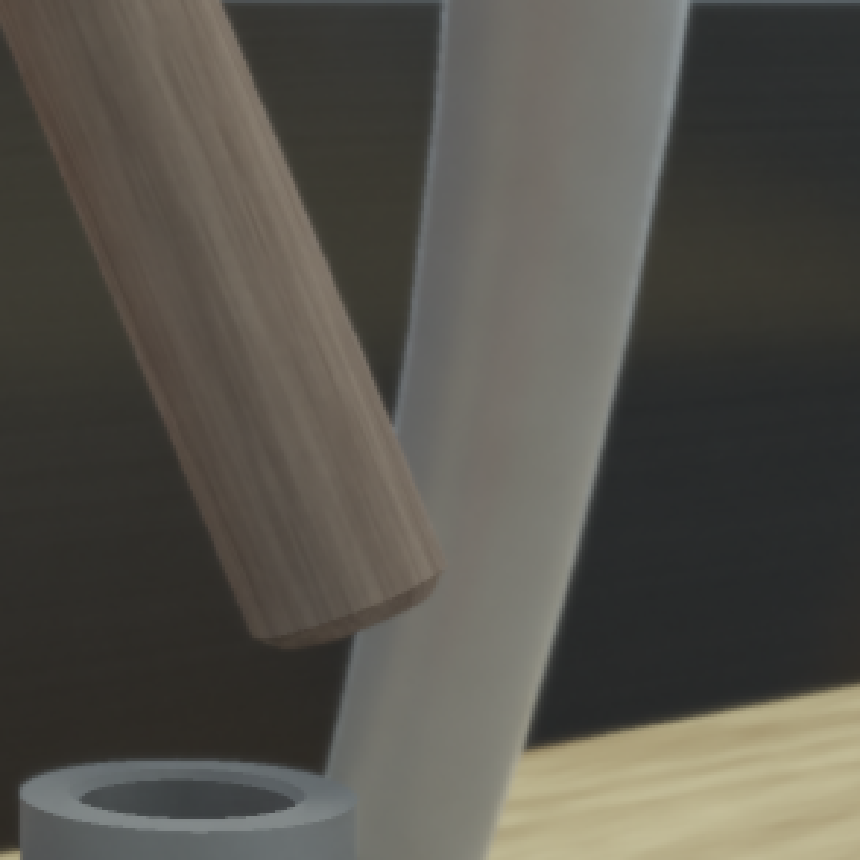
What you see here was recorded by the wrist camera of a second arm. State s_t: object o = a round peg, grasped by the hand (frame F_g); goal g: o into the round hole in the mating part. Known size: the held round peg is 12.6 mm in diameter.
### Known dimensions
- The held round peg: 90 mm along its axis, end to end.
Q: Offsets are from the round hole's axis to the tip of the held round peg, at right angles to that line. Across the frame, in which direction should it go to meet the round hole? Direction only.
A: left
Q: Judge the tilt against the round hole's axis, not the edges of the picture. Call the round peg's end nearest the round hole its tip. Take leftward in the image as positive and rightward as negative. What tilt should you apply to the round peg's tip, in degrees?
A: 21.8°
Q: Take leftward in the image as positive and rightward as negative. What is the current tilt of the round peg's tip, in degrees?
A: -21.8°
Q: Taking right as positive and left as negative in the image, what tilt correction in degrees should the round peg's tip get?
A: -21.8°
